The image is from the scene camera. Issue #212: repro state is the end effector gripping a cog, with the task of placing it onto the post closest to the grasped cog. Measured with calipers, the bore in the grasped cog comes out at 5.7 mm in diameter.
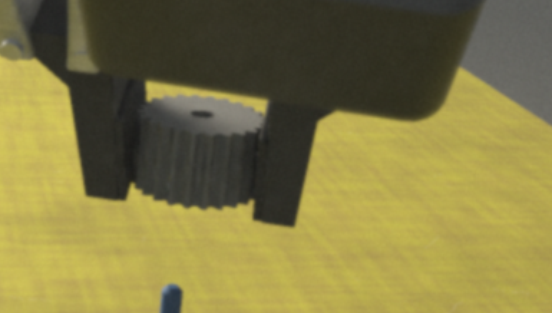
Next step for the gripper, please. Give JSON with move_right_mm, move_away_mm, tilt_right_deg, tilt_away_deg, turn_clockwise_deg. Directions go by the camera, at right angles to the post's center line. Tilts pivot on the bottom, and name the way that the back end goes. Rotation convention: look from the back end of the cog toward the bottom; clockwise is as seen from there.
{"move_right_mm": -2.9, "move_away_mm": -0.4, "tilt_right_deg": 0, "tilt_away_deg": 0, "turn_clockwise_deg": 0}

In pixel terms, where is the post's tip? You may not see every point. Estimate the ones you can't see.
(172, 286)

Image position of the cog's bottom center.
(195, 185)

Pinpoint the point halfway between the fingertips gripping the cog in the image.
(197, 175)

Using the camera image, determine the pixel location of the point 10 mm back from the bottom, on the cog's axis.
(199, 145)

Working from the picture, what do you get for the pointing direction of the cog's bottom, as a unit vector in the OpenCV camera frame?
[-0.09, 0.92, 0.38]

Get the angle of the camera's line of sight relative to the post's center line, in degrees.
64

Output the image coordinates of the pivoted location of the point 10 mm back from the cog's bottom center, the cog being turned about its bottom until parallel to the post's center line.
(199, 145)

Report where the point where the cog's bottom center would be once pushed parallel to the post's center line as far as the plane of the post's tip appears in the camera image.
(184, 286)
